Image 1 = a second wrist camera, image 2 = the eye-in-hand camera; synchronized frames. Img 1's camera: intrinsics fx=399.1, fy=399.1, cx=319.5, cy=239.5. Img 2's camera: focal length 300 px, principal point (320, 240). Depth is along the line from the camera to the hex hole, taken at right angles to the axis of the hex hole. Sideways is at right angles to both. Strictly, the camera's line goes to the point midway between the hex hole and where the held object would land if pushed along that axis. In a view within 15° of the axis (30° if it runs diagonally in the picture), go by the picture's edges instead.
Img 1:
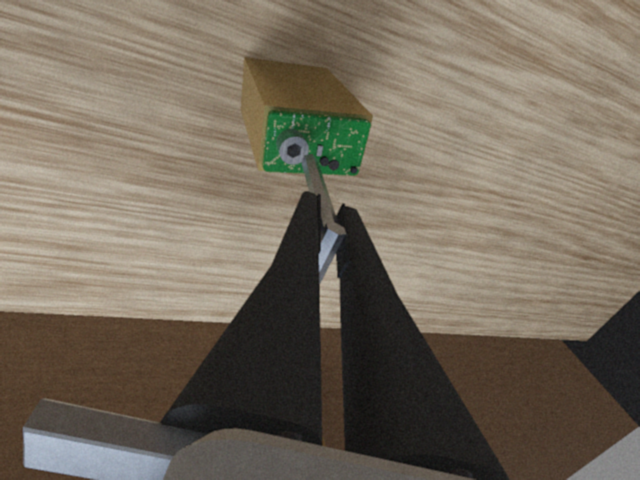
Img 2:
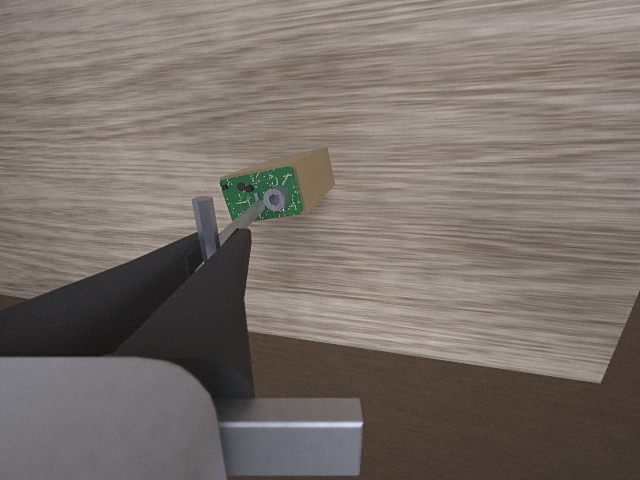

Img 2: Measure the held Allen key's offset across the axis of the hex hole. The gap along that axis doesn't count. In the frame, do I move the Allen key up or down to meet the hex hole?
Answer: up
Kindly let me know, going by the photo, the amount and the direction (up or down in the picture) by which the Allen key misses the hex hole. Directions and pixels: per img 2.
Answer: Down, 1 mm
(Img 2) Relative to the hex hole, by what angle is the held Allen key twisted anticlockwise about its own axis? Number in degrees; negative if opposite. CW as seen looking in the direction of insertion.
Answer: -13
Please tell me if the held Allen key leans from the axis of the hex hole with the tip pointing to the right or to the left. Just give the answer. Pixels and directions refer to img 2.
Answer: Left
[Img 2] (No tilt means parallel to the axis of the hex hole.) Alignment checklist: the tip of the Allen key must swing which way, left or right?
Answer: right
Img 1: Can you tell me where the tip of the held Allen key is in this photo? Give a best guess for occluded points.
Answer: (309, 160)
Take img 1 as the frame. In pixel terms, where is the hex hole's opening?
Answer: (294, 151)
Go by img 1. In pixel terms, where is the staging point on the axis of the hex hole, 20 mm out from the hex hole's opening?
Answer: (301, 167)
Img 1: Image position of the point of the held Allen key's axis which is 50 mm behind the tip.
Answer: (322, 204)
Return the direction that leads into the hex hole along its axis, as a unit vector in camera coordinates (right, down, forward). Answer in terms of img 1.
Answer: [-0.25, -0.60, 0.76]
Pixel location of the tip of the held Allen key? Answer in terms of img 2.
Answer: (259, 205)
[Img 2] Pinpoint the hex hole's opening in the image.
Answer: (273, 200)
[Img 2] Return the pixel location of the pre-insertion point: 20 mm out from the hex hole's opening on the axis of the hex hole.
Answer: (262, 207)
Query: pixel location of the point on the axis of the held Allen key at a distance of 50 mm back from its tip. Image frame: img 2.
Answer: (232, 231)
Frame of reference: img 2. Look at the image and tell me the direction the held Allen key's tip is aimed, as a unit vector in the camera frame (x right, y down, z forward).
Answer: [0.12, -0.40, 0.91]
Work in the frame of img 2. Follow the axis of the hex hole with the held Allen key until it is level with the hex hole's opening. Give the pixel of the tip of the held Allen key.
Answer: (266, 201)
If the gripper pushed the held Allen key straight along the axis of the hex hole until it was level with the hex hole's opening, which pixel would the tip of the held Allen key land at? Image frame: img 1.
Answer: (304, 152)
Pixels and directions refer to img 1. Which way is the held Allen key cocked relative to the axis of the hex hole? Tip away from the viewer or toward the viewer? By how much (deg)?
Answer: Away, 6°
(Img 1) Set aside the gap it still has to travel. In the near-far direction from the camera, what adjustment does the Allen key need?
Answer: Move it nearer the camera.
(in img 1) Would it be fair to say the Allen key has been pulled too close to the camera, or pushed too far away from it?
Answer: pushed
